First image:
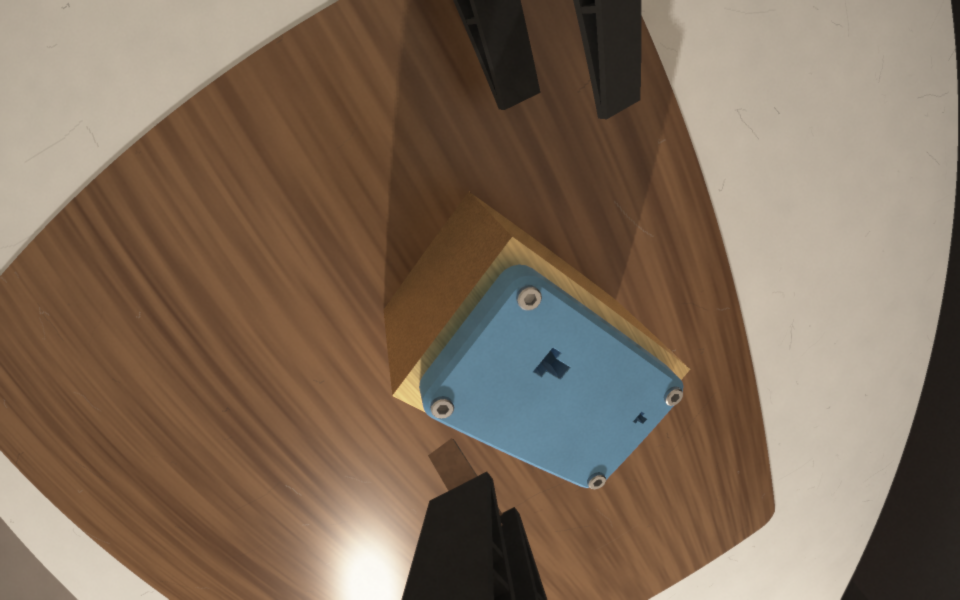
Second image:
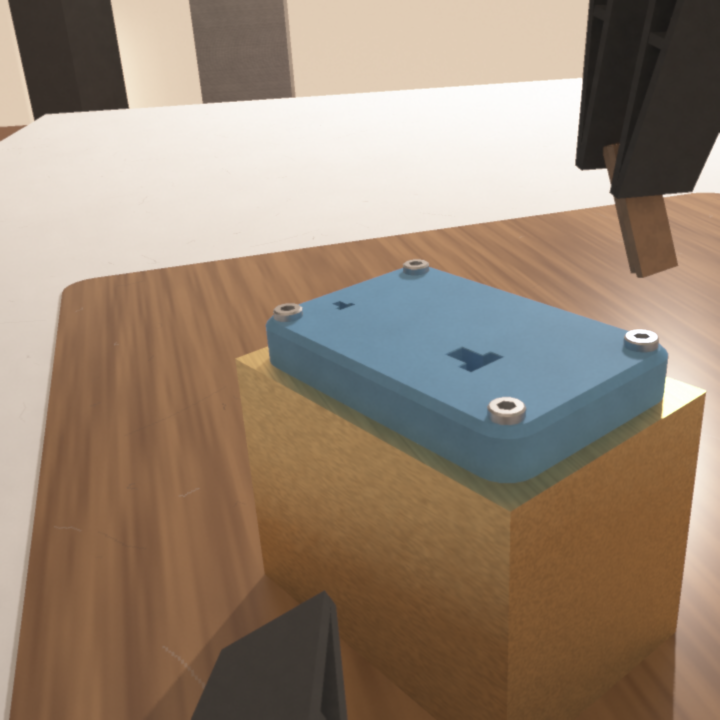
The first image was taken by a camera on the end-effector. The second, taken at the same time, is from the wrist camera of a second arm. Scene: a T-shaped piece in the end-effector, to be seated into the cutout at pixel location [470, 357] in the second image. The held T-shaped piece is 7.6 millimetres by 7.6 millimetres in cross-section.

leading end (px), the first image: (446, 452)
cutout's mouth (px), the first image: (554, 366)
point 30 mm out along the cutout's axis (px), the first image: (596, 431)
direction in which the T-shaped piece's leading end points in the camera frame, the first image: [-0.46, -0.50, 0.73]
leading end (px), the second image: (649, 271)
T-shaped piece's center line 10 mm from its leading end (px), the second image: (637, 220)
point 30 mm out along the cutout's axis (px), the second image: (469, 203)
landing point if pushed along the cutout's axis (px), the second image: (643, 332)
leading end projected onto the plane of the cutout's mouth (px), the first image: (439, 423)
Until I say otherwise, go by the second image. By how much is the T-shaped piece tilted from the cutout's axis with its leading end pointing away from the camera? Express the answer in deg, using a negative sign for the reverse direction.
-10
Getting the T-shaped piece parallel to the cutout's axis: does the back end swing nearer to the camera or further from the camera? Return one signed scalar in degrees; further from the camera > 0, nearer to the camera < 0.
-10
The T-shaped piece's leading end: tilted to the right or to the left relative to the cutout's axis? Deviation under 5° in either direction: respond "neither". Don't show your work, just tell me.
right
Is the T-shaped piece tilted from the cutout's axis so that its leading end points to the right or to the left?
right
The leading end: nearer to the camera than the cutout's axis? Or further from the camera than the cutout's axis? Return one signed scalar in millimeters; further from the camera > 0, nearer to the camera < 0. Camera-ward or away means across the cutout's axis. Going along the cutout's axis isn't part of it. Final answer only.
14.2
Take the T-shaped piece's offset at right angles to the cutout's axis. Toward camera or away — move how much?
14.2 mm toward the camera.
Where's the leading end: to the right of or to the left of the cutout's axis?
right
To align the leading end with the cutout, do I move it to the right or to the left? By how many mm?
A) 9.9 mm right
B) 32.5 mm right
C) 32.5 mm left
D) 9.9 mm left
C
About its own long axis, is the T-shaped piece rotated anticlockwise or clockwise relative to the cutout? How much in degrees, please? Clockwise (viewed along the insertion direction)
22° clockwise
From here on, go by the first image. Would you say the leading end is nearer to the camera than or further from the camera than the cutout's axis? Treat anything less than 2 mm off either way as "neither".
further
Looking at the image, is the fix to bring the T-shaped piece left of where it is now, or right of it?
The fix is to bring it right.
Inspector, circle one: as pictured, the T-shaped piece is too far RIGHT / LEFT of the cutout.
Left
